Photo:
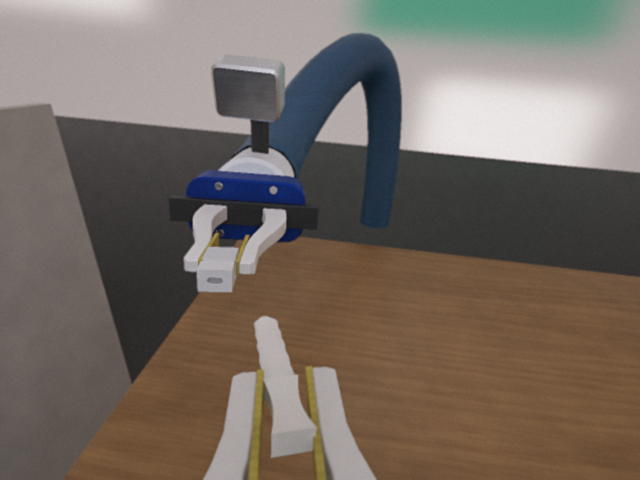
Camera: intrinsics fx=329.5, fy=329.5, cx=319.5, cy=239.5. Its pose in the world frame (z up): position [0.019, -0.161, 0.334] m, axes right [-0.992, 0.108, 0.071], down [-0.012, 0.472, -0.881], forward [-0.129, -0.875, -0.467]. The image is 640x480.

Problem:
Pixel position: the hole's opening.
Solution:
(214, 281)

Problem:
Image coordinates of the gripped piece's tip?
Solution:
(264, 317)

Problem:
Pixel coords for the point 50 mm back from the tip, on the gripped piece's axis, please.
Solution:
(281, 389)

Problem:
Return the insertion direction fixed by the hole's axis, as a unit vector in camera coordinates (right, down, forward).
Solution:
[-0.12, -0.37, 0.92]

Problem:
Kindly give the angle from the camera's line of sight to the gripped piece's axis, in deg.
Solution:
23°

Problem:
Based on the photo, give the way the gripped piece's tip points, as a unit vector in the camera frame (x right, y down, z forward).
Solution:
[-0.25, -0.16, 0.95]

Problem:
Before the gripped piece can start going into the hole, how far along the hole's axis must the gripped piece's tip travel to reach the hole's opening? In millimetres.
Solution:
1 mm

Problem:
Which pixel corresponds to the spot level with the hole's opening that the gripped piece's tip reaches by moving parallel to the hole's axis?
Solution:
(264, 315)

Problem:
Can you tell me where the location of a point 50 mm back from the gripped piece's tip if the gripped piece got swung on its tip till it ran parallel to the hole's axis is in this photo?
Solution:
(256, 425)

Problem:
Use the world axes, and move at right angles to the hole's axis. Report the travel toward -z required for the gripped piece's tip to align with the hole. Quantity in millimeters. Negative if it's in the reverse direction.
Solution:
-16

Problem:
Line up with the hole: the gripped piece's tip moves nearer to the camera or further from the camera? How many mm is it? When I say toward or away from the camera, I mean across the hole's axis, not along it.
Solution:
Nearer, 12 mm

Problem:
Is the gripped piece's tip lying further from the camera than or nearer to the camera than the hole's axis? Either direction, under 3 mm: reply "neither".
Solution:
Further

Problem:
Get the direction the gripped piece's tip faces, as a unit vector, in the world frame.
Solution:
[0.13, -0.94, -0.33]

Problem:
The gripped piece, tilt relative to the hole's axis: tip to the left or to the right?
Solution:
Left

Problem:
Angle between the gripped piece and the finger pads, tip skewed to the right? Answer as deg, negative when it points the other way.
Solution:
-8

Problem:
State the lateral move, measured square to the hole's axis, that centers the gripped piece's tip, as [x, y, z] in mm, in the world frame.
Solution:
[19.0, -1.8, 16.1]

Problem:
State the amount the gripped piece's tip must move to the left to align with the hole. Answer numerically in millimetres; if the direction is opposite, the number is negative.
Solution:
+22

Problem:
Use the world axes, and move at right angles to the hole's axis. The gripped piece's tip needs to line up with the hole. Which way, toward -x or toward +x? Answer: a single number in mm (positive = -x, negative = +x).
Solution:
-19

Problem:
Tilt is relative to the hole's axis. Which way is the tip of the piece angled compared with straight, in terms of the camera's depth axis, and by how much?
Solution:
Away from the camera, 14°

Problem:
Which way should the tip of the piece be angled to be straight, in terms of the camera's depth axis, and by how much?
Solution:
Toward the camera, 14°
